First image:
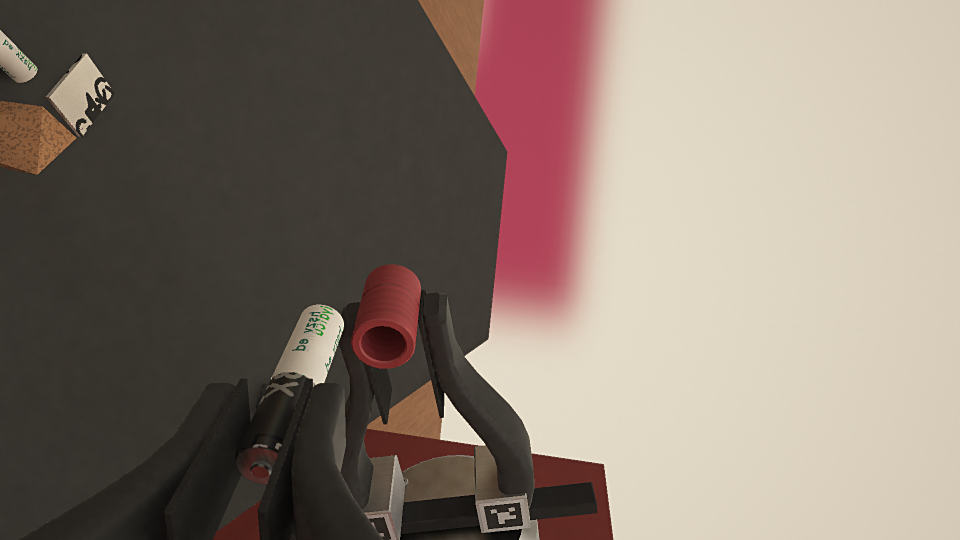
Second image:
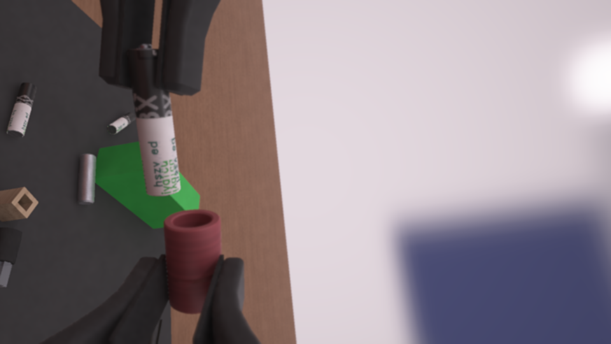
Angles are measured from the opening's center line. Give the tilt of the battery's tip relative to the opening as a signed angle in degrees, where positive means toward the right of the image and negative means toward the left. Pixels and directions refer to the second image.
+3°
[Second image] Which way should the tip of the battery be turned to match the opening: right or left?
Left
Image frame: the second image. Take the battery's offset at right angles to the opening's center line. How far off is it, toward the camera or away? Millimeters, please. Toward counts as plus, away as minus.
-15 mm
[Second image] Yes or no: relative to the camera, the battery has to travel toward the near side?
Yes
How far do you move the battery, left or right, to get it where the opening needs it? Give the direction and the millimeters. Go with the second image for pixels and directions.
8 mm right
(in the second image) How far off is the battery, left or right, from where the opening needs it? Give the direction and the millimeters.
8 mm left
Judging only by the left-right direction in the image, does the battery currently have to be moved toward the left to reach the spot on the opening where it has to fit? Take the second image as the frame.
No
